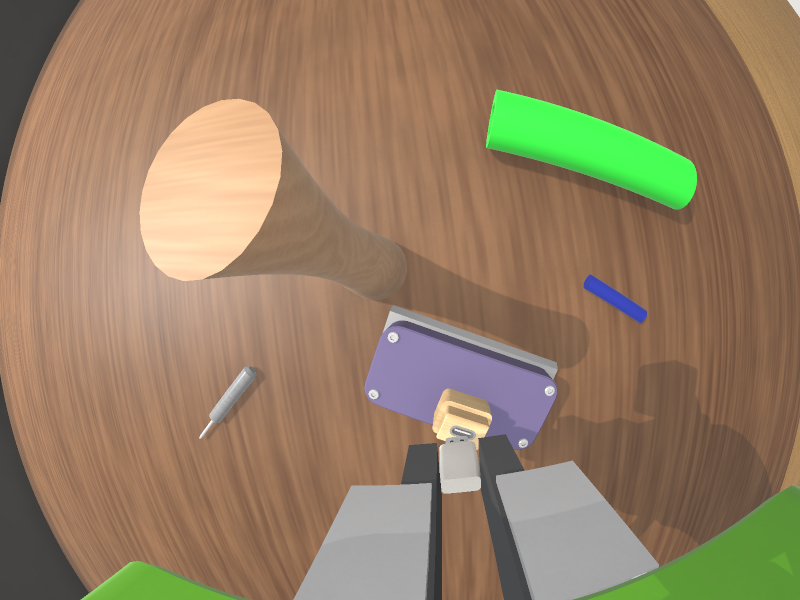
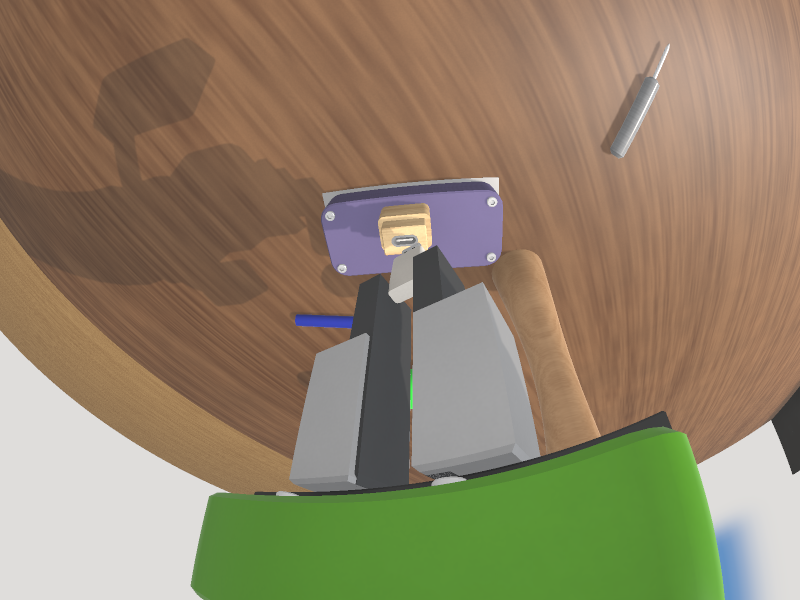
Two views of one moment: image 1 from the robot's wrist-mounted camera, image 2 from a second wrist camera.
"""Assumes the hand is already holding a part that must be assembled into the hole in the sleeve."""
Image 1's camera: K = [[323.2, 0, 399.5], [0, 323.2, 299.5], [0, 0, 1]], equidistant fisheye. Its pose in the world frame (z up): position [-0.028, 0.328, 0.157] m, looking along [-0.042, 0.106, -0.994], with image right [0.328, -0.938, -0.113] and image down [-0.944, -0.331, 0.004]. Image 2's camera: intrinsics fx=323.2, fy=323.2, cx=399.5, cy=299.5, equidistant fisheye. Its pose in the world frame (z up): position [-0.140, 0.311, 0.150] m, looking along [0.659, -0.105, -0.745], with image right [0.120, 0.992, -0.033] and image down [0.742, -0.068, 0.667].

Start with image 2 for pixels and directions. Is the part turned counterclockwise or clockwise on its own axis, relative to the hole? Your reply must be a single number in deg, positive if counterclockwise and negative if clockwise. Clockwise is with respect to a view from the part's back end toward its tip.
26.2
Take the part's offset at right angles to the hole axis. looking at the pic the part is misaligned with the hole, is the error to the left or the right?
to the right
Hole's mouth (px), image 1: [462, 433]
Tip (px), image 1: [456, 439]
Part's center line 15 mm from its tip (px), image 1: [458, 461]
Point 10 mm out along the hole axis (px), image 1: [463, 446]
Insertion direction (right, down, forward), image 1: [0.15, -0.11, 0.98]
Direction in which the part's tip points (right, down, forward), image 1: [0.11, -0.10, 0.99]
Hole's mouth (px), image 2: [404, 240]
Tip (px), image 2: [411, 248]
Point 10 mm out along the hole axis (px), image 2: [403, 252]
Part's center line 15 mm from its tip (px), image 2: [409, 269]
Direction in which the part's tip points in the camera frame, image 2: [0.08, -0.60, 0.80]
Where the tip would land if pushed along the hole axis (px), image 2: [411, 241]
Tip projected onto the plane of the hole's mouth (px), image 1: [456, 430]
